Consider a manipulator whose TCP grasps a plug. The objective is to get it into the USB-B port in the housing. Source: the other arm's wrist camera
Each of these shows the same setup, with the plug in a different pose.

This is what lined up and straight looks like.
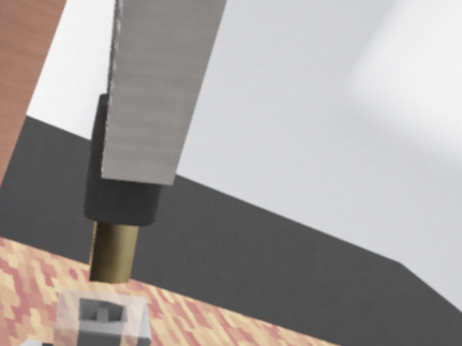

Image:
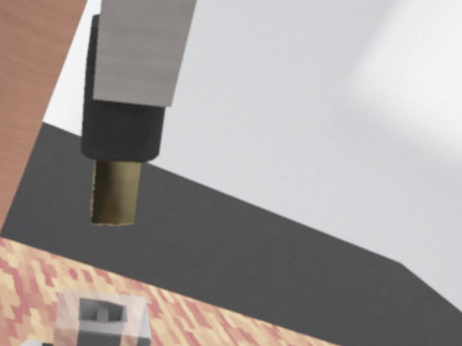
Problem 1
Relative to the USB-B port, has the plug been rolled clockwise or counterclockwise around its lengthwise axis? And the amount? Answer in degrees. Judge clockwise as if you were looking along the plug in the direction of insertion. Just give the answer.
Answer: 0 deg
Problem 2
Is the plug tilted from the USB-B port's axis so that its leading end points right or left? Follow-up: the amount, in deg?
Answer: 3 deg right
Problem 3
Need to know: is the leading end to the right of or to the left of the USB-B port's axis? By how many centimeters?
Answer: 0.1 cm left
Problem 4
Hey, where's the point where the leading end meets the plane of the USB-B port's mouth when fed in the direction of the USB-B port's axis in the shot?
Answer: x=97, y=313

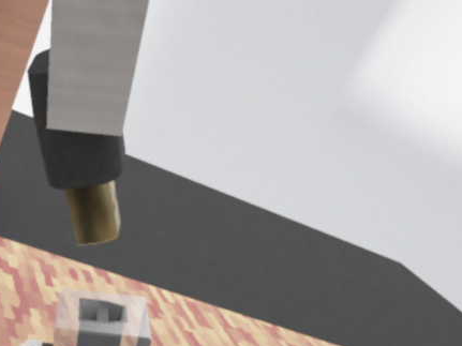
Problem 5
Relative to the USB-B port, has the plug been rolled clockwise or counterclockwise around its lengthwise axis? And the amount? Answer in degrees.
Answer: 5 deg clockwise
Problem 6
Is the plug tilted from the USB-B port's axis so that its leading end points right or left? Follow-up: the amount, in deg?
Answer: 16 deg right
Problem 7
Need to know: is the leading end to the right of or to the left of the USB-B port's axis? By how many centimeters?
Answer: 0.3 cm left
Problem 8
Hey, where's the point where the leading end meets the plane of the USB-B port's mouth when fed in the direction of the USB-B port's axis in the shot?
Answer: x=88, y=308

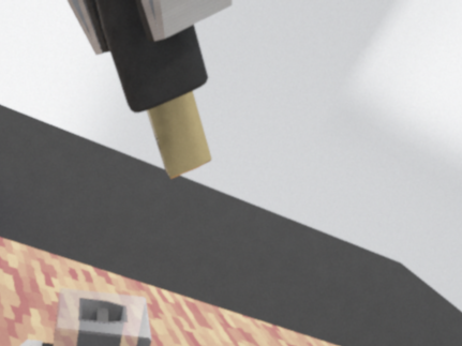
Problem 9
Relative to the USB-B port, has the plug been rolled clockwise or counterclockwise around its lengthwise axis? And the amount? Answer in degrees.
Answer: 2 deg counterclockwise
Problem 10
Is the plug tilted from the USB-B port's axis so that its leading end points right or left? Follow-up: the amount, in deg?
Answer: 28 deg right
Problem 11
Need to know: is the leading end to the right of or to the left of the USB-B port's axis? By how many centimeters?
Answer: 1.0 cm right
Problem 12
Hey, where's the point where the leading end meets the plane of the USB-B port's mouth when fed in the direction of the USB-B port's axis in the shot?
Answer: x=158, y=314
